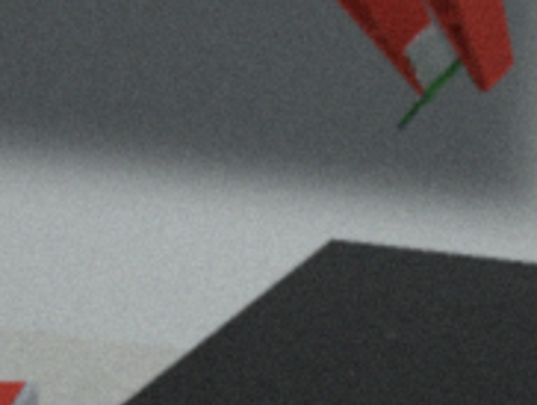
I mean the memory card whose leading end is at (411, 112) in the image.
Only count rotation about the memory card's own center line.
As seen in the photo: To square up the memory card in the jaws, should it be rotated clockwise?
Yes
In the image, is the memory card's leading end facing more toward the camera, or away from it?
Toward
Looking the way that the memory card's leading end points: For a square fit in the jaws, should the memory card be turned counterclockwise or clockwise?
Counterclockwise
